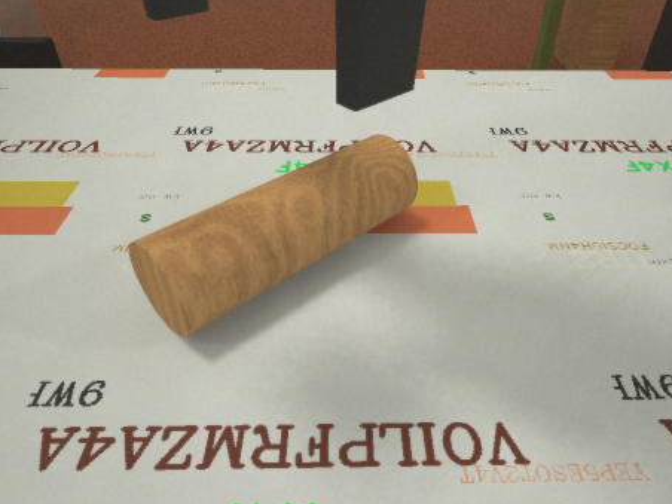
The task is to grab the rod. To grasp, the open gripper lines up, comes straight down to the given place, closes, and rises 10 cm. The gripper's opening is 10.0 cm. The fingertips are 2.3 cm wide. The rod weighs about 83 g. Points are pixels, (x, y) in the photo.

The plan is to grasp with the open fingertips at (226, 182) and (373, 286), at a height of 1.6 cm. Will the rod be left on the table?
No
